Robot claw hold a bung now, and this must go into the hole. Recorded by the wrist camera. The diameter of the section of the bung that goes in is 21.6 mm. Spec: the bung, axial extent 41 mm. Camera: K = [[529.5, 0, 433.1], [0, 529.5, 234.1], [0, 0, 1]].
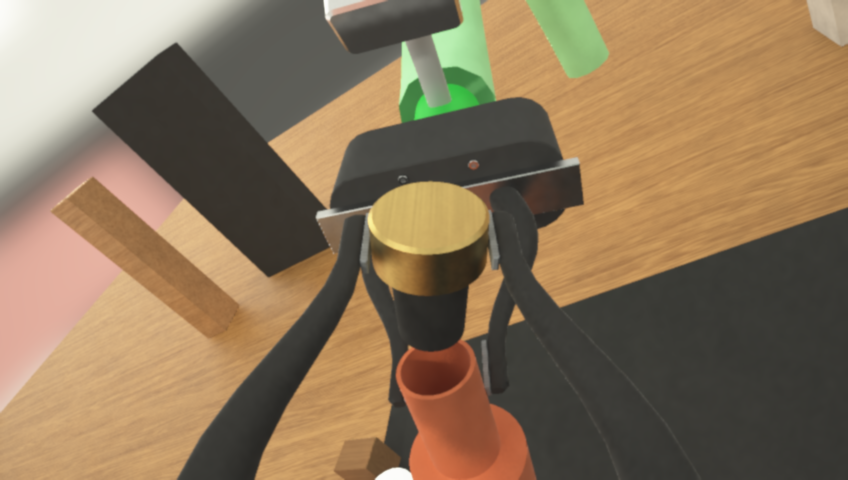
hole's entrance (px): (435, 365)
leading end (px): (431, 325)
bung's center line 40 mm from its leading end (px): (428, 216)
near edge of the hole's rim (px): (444, 392)
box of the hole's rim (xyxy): [400, 339, 470, 395]
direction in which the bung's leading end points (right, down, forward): [0.02, 0.79, 0.61]
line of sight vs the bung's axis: 42 deg
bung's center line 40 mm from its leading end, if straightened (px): (391, 213)
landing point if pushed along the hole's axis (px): (443, 358)
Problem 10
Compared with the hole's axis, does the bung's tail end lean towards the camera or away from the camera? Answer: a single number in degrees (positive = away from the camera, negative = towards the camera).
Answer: -8
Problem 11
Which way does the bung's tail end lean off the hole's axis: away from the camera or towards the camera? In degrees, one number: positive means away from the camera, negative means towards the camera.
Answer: -8
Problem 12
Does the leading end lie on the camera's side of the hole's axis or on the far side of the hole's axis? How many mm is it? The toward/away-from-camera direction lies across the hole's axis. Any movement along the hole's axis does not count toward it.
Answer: far side, 1.6 mm
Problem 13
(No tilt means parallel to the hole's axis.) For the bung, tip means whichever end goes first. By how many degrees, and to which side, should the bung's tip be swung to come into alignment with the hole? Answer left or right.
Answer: 12 degrees, right
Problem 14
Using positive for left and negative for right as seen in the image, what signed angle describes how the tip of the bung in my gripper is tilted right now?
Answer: 12°
